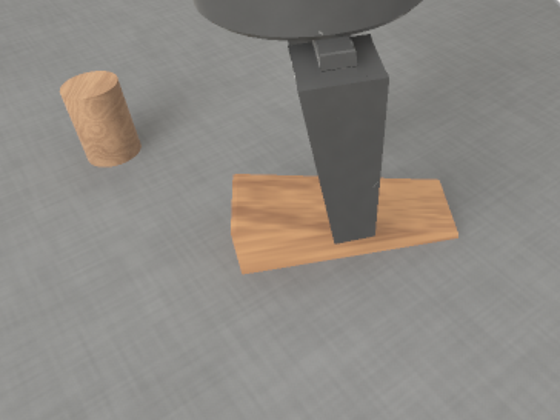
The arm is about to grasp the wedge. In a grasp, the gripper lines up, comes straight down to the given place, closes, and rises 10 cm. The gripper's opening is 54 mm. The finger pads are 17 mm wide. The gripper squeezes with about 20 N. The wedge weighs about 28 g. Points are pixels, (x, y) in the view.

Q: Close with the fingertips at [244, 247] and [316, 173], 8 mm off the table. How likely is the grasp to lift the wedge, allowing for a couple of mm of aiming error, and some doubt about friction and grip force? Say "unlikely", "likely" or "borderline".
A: unlikely
